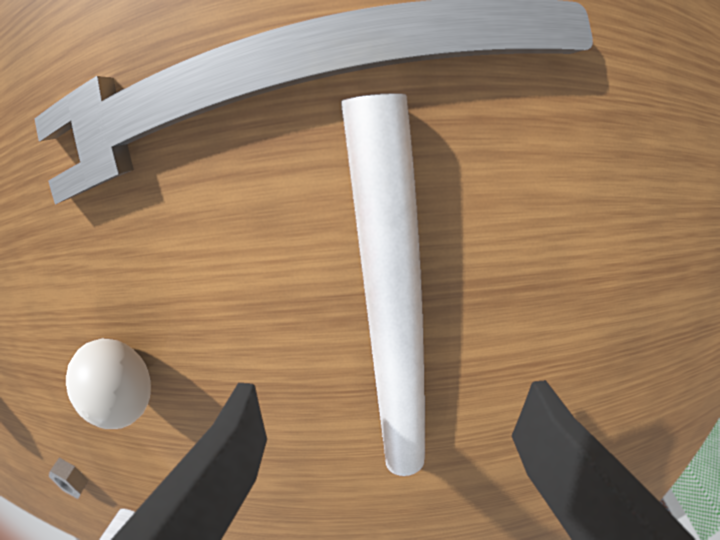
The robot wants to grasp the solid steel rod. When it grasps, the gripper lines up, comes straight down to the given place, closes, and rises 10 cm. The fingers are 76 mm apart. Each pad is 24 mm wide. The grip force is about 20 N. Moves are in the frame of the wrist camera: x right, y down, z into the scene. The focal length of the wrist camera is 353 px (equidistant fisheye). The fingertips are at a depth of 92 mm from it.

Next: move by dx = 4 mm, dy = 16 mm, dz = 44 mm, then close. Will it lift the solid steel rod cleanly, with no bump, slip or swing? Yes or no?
Yes

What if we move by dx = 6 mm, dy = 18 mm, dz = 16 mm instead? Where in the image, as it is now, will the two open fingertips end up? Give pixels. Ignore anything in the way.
[295, 444] and [511, 438]

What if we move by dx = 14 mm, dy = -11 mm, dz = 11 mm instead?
[312, 369] and [546, 363]
